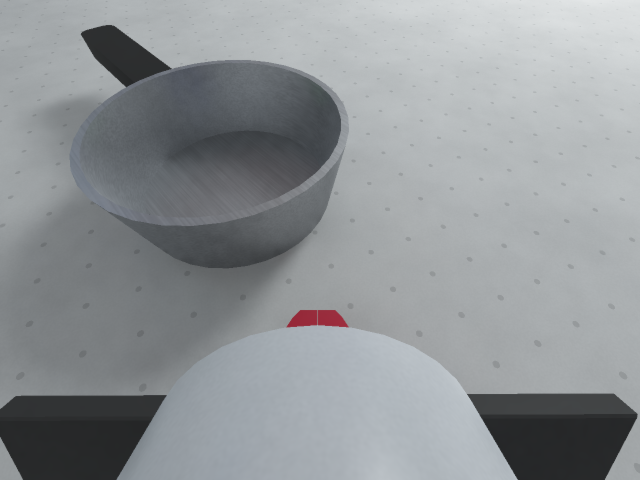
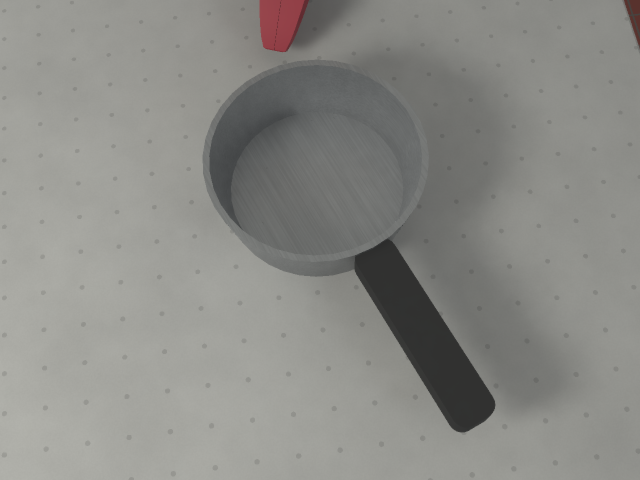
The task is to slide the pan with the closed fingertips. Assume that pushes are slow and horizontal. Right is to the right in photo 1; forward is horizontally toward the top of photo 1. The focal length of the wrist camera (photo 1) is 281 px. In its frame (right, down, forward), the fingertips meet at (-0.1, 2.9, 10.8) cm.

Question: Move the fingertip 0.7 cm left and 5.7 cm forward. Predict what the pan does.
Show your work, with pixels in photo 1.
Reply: The push goes from (317, 316) to (303, 204).
In photo 1, it goes mostly up.
The center of mass is at (223, 159). Projected to the push's height, it's at (226, 167).
The push's line passes right of the center of mass.
Pushing up, right of the center of mass, turns it counterclockwise.
Answer: It slides, and turns counterclockwise by about 10° (seen from above).
